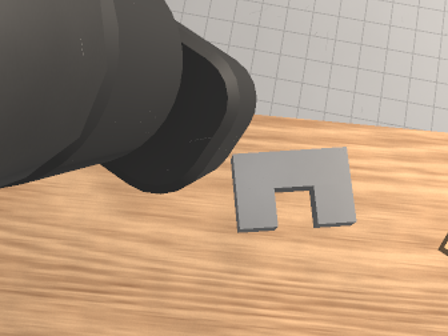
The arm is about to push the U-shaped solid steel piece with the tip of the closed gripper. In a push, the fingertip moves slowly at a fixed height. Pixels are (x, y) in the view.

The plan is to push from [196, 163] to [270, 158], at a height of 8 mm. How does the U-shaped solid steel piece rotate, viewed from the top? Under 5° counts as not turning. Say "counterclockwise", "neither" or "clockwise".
clockwise
